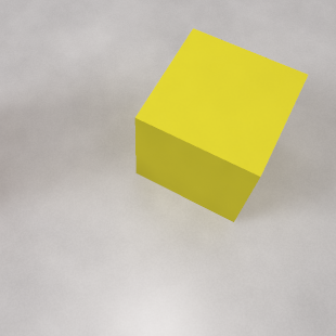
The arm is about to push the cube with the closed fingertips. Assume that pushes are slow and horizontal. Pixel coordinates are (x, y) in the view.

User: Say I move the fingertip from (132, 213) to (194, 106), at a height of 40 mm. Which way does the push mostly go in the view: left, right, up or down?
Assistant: up

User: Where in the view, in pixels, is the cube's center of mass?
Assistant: (214, 128)

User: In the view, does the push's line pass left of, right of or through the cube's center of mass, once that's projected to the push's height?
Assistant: Left of it

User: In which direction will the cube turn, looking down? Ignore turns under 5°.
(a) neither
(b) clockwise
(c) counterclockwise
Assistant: b
